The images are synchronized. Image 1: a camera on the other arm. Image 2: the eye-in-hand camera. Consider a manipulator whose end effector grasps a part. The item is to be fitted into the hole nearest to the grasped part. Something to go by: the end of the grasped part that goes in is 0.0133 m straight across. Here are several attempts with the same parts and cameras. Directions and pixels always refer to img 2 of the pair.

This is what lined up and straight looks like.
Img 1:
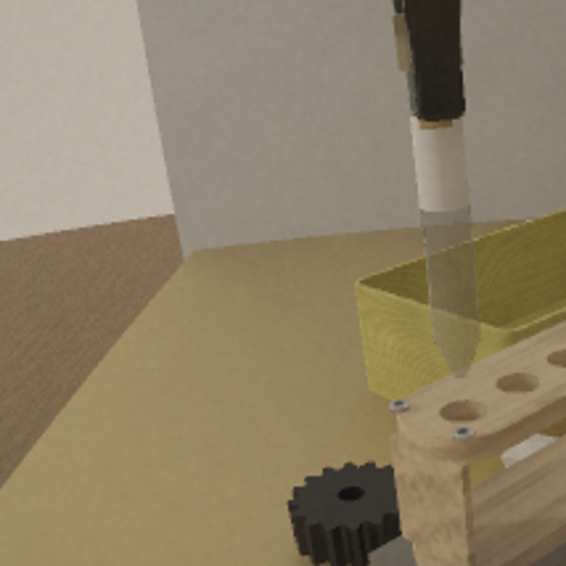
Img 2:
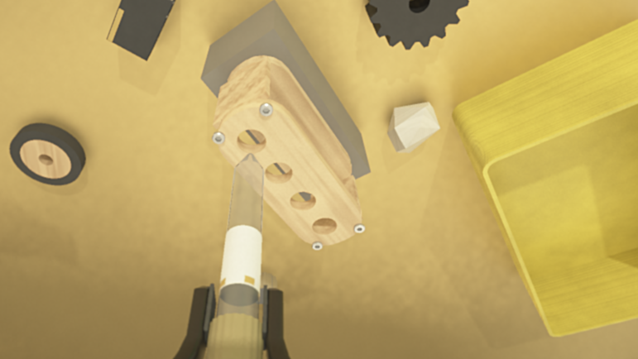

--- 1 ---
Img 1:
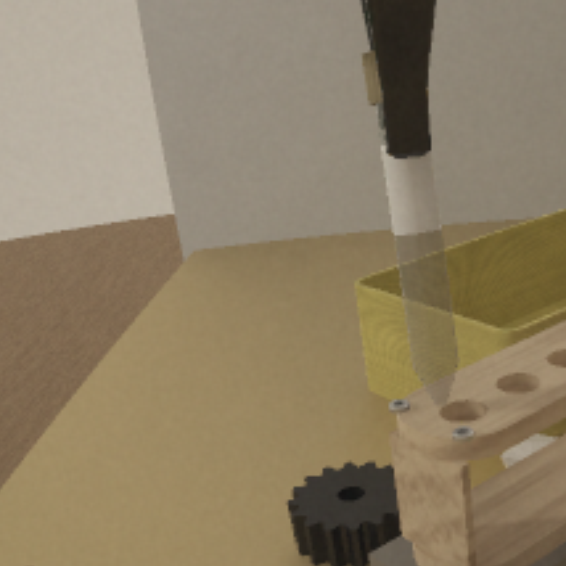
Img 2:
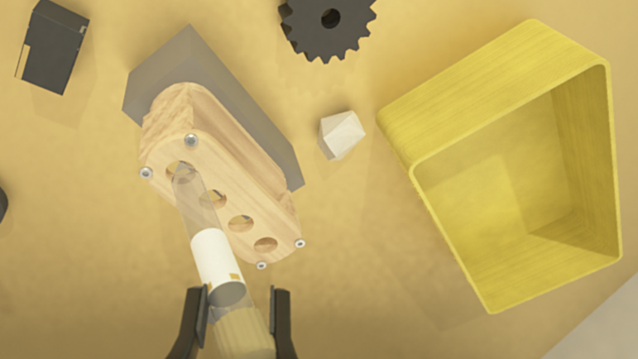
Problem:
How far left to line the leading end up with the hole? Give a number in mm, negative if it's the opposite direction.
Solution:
+0.1

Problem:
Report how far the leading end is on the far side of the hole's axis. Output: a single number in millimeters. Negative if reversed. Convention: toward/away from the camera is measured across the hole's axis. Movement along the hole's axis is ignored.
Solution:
-6.4

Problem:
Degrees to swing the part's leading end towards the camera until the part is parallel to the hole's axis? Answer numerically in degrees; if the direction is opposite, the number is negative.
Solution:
+2

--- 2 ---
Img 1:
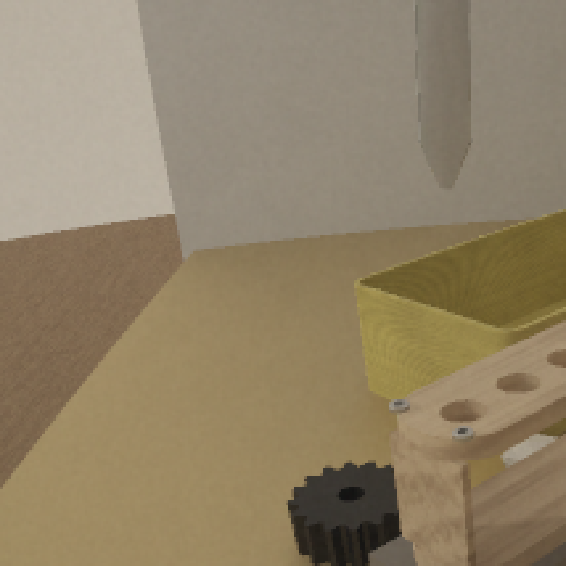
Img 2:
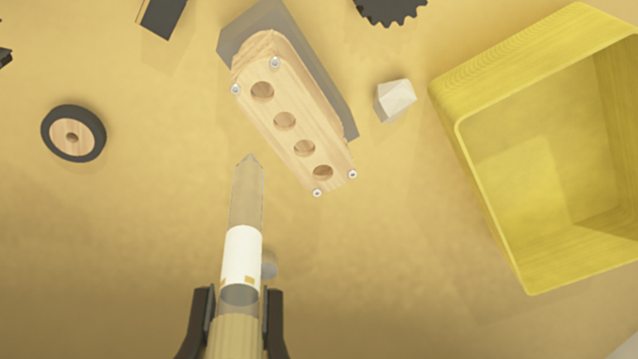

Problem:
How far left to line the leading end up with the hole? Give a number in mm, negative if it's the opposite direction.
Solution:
-5.9

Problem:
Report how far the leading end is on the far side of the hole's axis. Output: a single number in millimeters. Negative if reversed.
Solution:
0.0

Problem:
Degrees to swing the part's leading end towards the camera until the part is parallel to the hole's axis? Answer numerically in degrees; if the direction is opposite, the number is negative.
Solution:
-4
